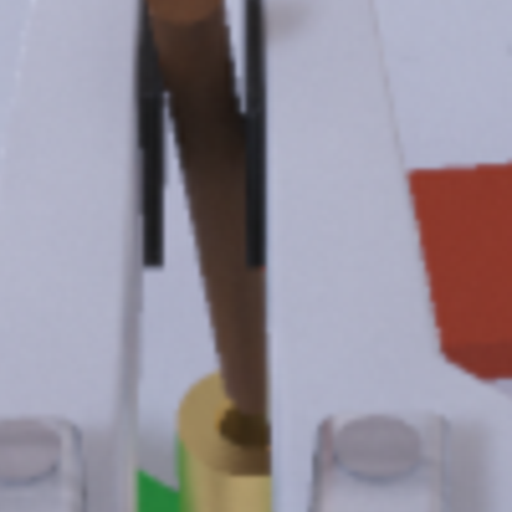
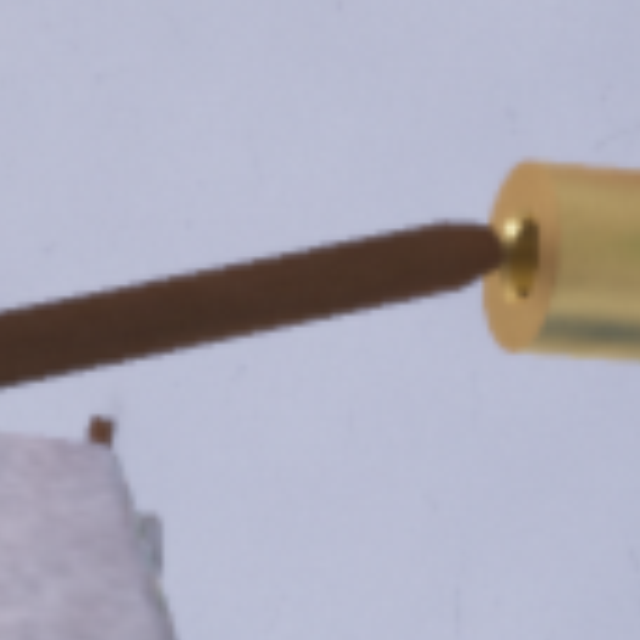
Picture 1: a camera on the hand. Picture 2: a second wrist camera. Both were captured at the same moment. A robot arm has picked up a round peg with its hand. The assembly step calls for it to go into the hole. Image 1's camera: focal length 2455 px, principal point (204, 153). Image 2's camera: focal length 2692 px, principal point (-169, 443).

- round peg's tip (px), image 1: (253, 395)
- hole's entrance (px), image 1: (253, 419)
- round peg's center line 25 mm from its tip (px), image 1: (231, 264)
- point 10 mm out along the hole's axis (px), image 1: (253, 335)
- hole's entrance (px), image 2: (519, 256)
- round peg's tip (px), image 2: (486, 248)
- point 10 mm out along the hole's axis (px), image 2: (379, 245)
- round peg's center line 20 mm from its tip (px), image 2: (239, 300)
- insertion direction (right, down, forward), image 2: [0.99, 0.07, 0.15]
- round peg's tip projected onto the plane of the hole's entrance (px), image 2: (516, 250)
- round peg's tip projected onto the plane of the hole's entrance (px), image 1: (253, 413)
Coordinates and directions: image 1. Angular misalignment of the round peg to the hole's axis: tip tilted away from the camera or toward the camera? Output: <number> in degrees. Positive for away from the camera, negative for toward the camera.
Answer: 20.3
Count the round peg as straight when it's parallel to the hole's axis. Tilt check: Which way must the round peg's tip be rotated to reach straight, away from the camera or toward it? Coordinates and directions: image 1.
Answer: The tip must be rotated 20.3° toward the camera.
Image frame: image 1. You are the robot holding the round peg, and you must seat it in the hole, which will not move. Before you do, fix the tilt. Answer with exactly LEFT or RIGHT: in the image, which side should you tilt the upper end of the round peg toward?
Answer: RIGHT
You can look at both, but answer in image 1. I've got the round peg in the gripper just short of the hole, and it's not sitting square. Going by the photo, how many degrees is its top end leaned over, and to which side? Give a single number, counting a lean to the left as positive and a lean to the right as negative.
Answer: 3.8°
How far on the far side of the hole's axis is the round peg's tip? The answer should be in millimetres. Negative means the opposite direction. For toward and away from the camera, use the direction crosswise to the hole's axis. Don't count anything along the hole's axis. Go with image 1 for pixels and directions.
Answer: 0.7
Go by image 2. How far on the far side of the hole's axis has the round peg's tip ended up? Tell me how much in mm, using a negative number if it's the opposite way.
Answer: 0.6
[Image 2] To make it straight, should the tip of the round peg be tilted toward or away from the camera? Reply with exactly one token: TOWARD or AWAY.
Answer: TOWARD
